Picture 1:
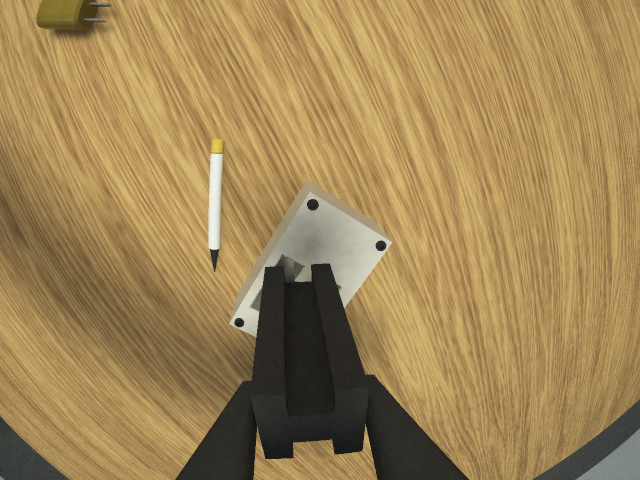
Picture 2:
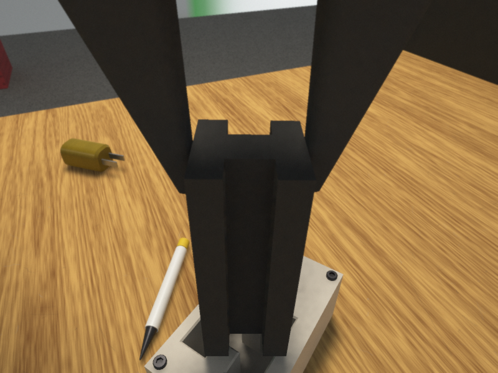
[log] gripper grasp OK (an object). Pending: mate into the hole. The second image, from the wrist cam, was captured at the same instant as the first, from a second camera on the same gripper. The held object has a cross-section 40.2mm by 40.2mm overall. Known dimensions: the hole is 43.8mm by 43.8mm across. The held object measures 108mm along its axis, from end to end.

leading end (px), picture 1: (299, 293)
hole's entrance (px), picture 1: (295, 298)
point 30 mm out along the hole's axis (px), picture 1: (295, 323)
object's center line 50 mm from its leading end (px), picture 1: (303, 339)
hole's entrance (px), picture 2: (240, 329)
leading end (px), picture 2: (245, 319)
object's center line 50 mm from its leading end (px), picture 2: (247, 257)
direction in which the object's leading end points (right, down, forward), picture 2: [-0.02, 0.79, 0.61]
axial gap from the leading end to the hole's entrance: 2 mm
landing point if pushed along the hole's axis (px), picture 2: (245, 321)
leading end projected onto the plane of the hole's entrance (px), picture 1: (298, 291)

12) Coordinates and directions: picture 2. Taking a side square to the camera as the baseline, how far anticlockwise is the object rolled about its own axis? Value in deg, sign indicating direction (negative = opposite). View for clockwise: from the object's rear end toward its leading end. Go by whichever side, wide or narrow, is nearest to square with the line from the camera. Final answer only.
1

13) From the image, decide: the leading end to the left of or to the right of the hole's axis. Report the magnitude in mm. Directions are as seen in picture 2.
right, 3 mm

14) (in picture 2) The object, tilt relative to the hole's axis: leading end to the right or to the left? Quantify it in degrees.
left, 1°

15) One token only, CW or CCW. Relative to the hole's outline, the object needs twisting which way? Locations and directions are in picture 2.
CW

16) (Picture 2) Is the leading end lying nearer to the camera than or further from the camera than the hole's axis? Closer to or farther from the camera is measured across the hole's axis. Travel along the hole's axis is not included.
further

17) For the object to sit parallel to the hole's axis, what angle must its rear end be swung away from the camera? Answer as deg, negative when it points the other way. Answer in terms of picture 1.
1

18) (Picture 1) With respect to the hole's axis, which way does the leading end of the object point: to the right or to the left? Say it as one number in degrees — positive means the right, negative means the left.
-1
